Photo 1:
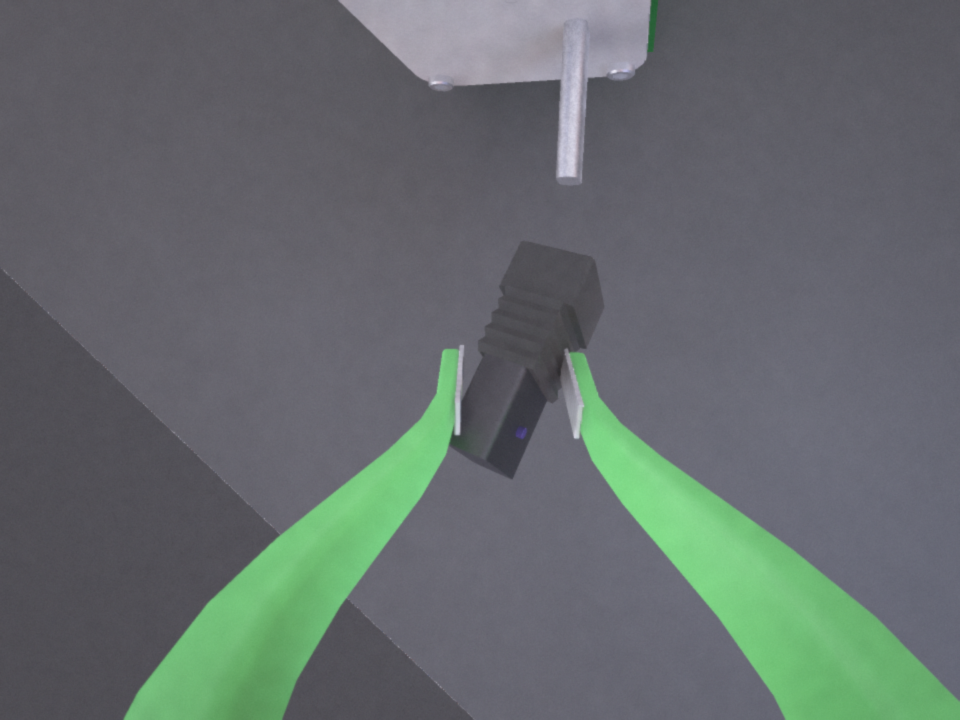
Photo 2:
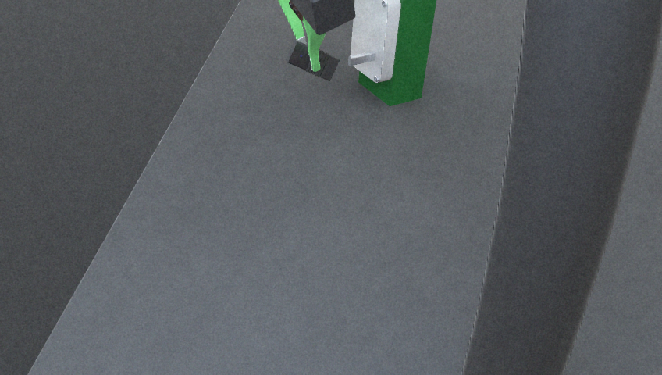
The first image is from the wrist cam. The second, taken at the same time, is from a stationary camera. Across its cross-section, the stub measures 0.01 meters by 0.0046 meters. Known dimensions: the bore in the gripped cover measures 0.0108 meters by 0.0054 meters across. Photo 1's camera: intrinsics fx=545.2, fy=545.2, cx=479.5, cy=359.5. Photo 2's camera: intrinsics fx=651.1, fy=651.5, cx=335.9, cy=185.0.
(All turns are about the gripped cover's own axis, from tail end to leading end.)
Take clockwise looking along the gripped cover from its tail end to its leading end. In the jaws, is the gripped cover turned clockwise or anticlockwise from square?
anticlockwise

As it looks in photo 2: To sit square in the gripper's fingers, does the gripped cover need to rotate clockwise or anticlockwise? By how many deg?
20° clockwise

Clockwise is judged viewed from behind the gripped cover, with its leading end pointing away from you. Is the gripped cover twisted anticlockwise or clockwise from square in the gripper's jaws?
anticlockwise
